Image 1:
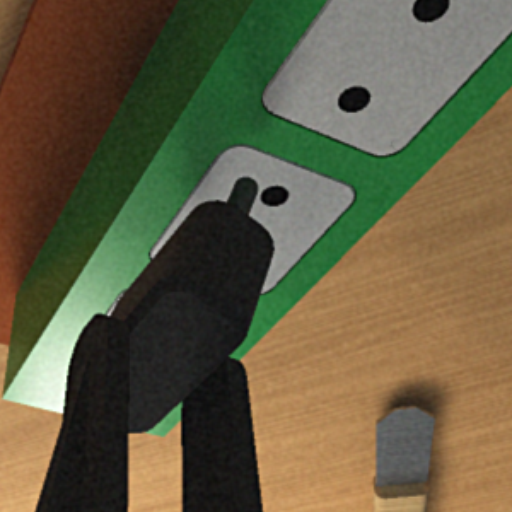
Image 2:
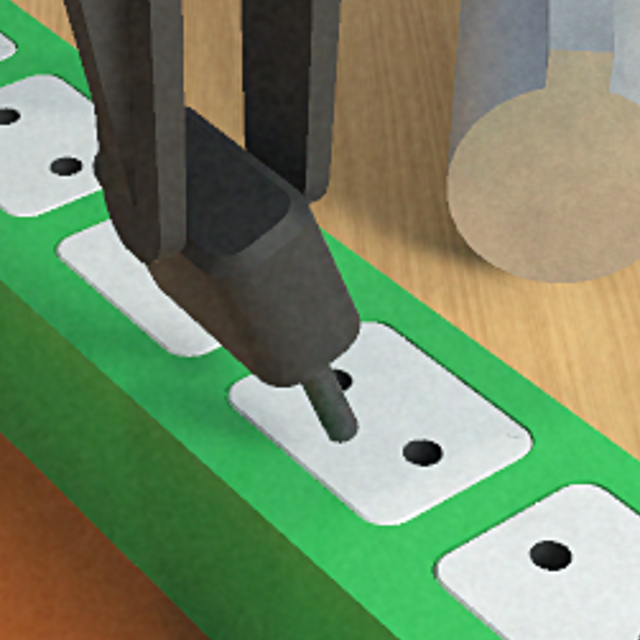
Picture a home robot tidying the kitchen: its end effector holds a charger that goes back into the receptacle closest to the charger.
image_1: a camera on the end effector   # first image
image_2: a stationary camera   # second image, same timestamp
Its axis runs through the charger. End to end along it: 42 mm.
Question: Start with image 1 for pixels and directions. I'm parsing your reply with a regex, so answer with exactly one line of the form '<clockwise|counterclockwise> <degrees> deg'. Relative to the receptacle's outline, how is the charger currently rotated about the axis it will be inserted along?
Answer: clockwise 4 deg
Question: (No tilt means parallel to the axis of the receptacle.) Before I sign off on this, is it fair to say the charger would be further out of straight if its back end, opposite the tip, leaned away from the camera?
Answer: No
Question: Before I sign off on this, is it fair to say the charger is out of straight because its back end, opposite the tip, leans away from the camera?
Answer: No
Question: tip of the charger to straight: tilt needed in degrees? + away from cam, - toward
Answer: -16°
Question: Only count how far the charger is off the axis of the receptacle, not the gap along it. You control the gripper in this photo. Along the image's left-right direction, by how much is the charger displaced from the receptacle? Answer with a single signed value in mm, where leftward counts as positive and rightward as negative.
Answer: +5.8 mm
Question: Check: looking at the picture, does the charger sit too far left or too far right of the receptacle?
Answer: Too far left
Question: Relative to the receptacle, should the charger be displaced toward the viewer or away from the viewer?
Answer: Away from the viewer
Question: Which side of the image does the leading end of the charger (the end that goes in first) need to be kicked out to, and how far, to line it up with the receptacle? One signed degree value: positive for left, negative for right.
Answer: 15°
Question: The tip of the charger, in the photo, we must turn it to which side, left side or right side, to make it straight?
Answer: left
